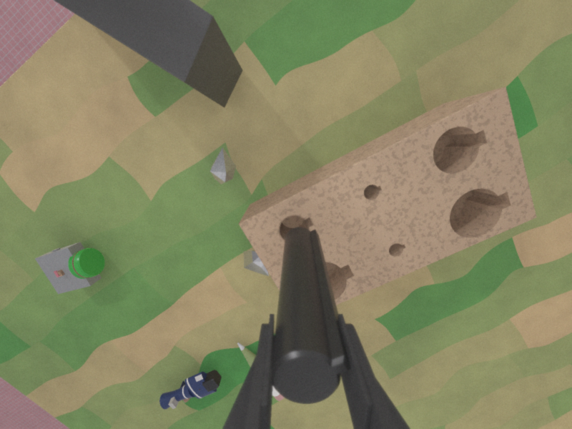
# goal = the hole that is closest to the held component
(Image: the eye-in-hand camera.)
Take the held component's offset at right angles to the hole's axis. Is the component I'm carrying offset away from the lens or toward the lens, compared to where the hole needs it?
It's offset away from the lens.
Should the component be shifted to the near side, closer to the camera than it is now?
Yes
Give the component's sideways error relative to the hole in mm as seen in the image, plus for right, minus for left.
+3.1 mm
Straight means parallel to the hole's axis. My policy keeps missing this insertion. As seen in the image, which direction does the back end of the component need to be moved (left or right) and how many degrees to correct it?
Right, 3 degrees
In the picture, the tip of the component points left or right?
right
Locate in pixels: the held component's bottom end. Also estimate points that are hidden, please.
(299, 240)
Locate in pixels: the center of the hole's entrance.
(294, 230)
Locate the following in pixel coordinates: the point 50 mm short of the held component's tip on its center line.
(300, 275)
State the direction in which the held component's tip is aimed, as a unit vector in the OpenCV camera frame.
[0.04, -0.30, 0.95]
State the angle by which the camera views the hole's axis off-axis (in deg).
20°
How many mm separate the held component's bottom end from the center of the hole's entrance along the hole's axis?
11.8 mm
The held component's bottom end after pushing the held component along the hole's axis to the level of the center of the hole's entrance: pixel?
(298, 234)
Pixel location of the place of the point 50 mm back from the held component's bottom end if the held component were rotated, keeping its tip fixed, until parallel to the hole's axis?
(304, 273)
